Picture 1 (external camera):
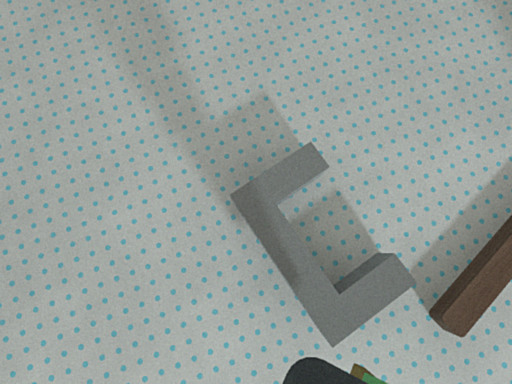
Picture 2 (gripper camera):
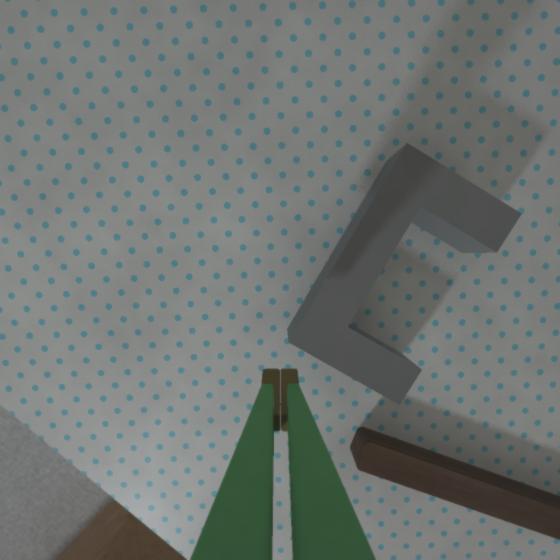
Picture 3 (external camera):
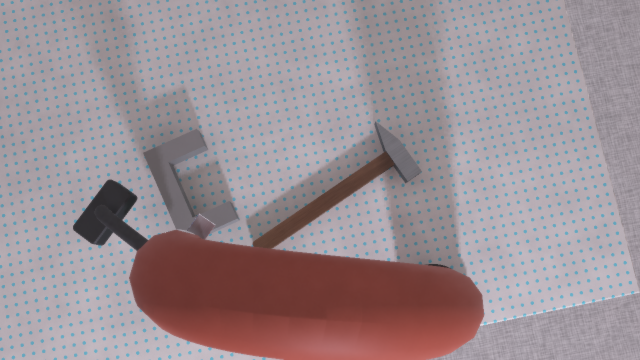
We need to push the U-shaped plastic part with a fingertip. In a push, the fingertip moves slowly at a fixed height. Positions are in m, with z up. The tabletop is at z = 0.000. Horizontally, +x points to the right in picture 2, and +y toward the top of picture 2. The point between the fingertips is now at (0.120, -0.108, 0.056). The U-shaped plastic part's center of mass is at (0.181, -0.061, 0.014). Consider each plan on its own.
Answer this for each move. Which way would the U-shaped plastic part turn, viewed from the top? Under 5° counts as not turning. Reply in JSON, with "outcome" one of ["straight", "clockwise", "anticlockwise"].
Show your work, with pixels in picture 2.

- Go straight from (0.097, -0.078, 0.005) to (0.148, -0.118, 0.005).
Center of mass: (380, 270)
Path: (244, 296) to (322, 357)
Looking along the push, its line passes 0.065 m right of the center of mass.
Pushing on the right turns it counterclockwise.
Answer: {"outcome": "anticlockwise"}

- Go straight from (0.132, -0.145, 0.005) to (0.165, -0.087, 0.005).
Center of mass: (380, 270)
Path: (297, 398) to (350, 311)
The line of the push goes through the center of mass.
That leaves almost no lever to turn it.
Answer: {"outcome": "straight"}

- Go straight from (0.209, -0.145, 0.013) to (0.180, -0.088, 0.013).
Center of mass: (380, 270)
Path: (420, 403) to (377, 314)
Looking along the push, its line passes 0.012 m left of the center of mass.
Pushing on the left turns it clockwise.
Answer: {"outcome": "clockwise"}

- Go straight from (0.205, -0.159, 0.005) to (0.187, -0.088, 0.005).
Center of mass: (380, 270)
Path: (407, 417) to (383, 311)
Looking along the push, its line passes 0.001 m left of the center of mass.
The fingertip meets that side 46° from head-on, so it slides along it, and the force ends up left of the center of mass.
That turns it clockwise.
Answer: {"outcome": "clockwise"}

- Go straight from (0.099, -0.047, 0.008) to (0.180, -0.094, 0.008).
Center of mass: (380, 270)
Path: (245, 247) to (374, 321)
Looking along the push, its line passes 0.029 m right of the center of mass.
Pushing on the right turns it counterclockwise.
Answer: {"outcome": "anticlockwise"}
